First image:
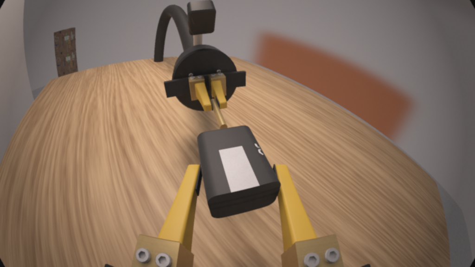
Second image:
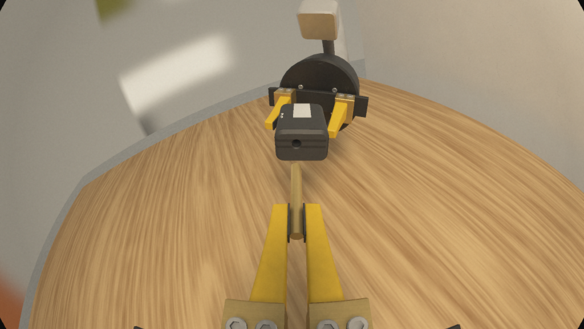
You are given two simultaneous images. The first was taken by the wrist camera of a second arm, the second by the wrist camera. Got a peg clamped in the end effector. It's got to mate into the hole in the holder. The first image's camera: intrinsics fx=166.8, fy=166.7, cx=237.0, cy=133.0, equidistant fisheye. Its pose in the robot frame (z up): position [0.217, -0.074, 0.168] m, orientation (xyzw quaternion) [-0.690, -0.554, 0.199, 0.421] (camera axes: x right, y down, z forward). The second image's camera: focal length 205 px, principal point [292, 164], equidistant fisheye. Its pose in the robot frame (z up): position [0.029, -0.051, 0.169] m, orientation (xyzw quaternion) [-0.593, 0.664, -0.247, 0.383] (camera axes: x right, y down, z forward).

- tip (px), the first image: [223, 127]
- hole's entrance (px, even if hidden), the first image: [229, 137]
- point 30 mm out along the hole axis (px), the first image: [220, 113]
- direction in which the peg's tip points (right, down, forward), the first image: [0.29, 0.59, -0.76]
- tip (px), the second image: [296, 166]
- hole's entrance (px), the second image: [296, 144]
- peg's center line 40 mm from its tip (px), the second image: [296, 226]
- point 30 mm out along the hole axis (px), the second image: [295, 176]
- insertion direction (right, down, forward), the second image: [0.03, -0.61, 0.79]
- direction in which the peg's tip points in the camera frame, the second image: [0.01, -0.61, 0.79]
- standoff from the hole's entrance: 17 mm
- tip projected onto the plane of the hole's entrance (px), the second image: [296, 149]
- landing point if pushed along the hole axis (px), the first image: [229, 142]
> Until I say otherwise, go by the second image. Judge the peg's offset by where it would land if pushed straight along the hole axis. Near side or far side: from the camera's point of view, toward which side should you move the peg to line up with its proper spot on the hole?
Near side
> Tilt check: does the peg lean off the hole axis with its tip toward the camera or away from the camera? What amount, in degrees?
0°
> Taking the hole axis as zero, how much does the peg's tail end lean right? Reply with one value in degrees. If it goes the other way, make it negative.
1
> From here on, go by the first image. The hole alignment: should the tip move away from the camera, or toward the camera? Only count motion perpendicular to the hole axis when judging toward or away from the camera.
toward
